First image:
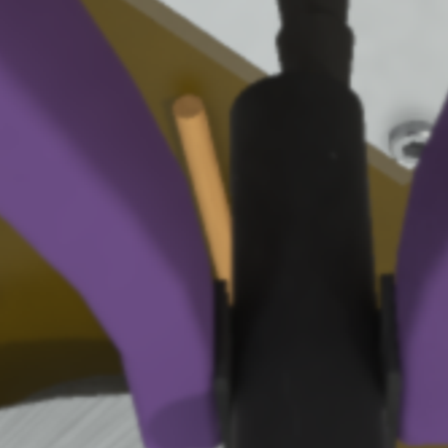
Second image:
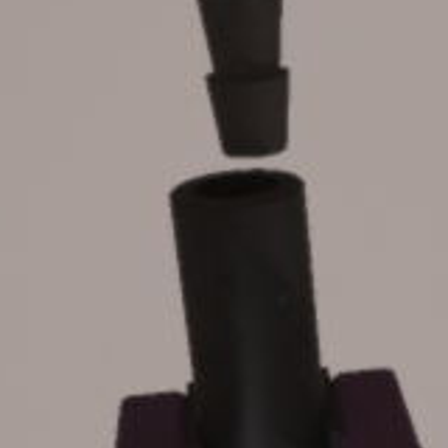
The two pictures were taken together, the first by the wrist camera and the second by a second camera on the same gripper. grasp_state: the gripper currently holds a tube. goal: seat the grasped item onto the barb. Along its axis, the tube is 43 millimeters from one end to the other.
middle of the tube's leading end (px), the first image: (296,114)
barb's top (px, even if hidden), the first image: (317,97)
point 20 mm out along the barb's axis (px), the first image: (325,270)
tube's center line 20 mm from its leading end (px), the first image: (303,289)
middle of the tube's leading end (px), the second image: (236,186)
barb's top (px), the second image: (254,149)
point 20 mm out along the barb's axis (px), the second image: (274,344)
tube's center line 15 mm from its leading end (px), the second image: (252,334)
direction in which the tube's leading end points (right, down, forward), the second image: [-0.07, -0.93, -0.36]
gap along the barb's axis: 3.0 mm
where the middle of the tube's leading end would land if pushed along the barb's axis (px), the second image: (233,154)
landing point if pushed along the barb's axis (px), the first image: (295,90)

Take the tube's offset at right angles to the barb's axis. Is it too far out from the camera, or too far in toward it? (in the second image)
Too far in toward the camera, 1.1 mm.

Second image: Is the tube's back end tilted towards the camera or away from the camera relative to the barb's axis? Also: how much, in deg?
1° towards

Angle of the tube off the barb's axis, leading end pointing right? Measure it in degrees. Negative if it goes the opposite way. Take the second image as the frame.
0
